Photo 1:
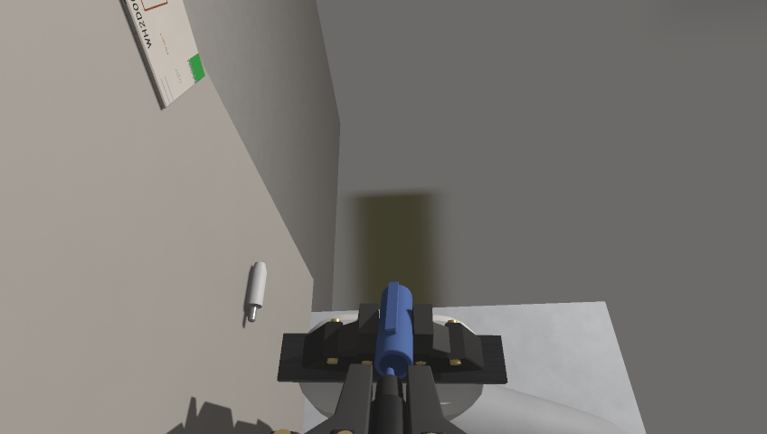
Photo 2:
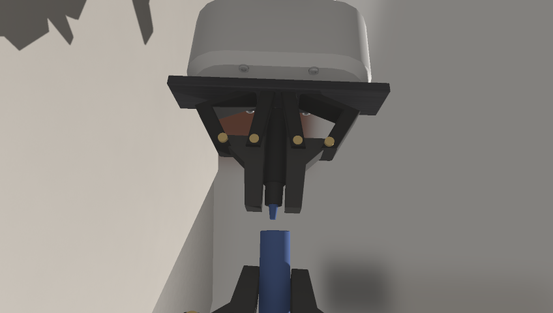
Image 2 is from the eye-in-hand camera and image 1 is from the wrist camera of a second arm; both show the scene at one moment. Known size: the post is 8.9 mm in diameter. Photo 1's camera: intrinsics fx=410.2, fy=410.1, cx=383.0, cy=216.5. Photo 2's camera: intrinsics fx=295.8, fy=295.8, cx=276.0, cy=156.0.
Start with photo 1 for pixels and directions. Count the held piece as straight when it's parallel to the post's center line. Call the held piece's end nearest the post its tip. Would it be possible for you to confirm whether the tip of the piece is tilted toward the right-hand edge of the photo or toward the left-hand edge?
It is tilted toward the left-hand edge.
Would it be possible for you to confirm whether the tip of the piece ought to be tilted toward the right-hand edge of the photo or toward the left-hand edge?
It ought to be tilted toward the right-hand edge.
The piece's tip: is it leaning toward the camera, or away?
away
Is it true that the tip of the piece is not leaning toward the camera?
Yes
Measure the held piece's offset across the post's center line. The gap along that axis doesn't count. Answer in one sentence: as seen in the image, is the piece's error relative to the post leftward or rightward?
Its error is rightward.
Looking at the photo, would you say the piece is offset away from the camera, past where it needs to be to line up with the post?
Yes
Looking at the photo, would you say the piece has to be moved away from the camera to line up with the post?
No
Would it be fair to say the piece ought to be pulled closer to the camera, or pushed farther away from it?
pulled
